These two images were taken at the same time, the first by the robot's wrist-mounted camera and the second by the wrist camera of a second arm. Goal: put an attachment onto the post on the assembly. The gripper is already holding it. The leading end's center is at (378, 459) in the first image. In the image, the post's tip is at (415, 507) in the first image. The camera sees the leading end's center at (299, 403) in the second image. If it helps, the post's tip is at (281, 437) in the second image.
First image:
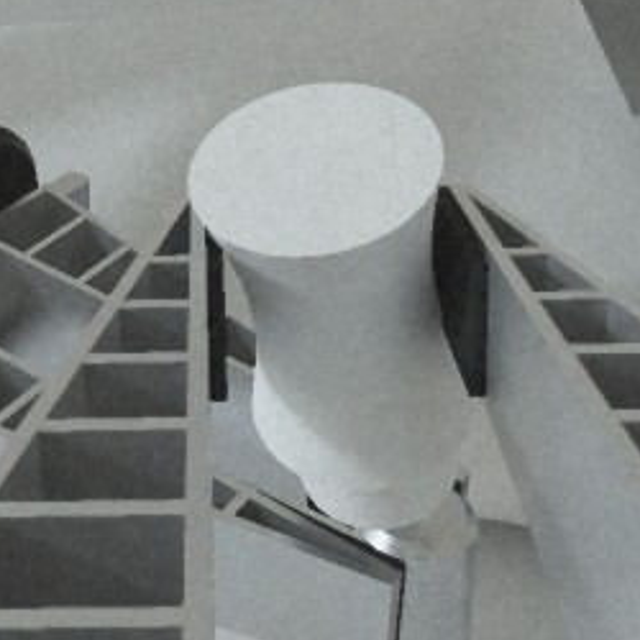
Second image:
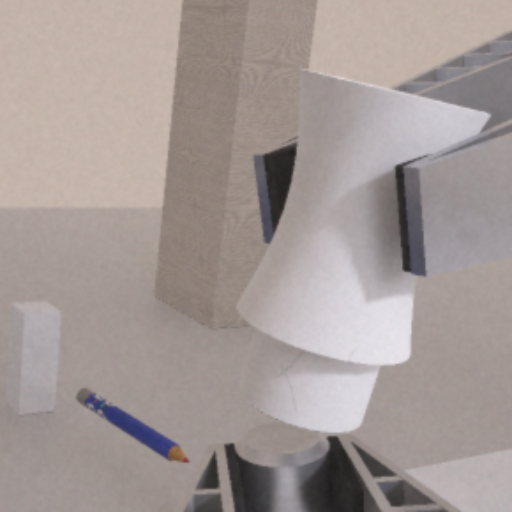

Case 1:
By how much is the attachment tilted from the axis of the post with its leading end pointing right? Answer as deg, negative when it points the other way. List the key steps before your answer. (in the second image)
Leading end at (299, 403)
50 mm back along its center line: (381, 130)
If it were straight, that would be at (287, 123)
The difference has a component of 94.6 px right
At about 6.2 px/mm, that's 94.6 / 6.2 = 15.3 mm
Its rear end leans asin(15.3 / 50) = 18° that way, so its leading end points left
Final answer: -18
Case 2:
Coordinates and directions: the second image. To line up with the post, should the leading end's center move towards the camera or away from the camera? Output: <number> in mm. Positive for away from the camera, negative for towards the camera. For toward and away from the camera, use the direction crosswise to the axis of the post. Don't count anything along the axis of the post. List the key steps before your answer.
The second image: leading end at (299, 403), post at (281, 437)
The first image: leading end at (378, 459), post at (415, 507)
Let g be the gap along the axis, d the offset away from the second image's camera, and s the offset to the right in the second image
s ≈ 3.6 mm
In the second image it looks 5.9 mm out along the axis: 0.9 g + 0.43 d - 0.01 s = 5.9
In the first image it looks -5.3 mm across the axis (right is positive): 0.87 d - 0.49 s = -5.3
Solving: g = 8.5 mm, d = -4.1 mm
Final answer: 4.1
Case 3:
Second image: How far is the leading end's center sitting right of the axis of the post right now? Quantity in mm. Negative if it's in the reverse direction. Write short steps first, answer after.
Leading end at (299, 403), post at (281, 437)
Gap along the axis ≈ 8.5 mm
Pushed straight on, it lands at (301, 446)
Its miss has a component of 19.4 px right
Scale that way ≈ 5.44 px/mm
Offset = 19.4 / 5.44 = 3.6 mm
Final answer: 3.6
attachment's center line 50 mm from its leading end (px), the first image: (321, 202)
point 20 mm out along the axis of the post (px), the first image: (418, 389)
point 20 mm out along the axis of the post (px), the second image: (276, 336)
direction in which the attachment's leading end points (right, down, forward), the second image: [-0.22, 0.93, 0.29]
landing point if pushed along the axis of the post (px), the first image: (377, 508)
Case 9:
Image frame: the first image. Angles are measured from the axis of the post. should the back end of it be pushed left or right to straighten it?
right
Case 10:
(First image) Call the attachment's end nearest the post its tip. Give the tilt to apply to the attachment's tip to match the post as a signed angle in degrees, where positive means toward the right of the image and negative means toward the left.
-8°
